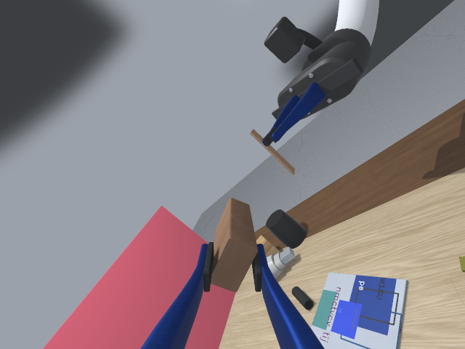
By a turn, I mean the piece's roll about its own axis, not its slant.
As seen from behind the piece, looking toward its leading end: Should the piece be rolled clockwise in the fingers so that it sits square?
No
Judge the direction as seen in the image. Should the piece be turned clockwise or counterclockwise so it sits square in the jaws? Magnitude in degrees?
Counterclockwise, 23 degrees
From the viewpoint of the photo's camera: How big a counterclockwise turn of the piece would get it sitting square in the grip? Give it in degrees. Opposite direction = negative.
23
